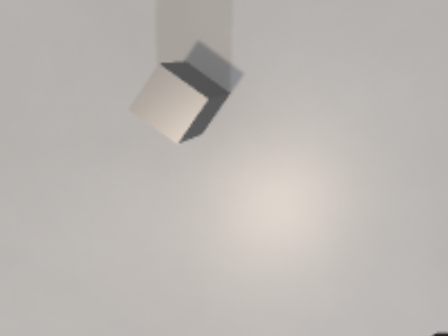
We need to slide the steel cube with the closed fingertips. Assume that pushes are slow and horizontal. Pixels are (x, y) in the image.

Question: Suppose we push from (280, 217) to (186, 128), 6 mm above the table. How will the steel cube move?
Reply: It slides, and turns clockwise by about 30° (seen from above).
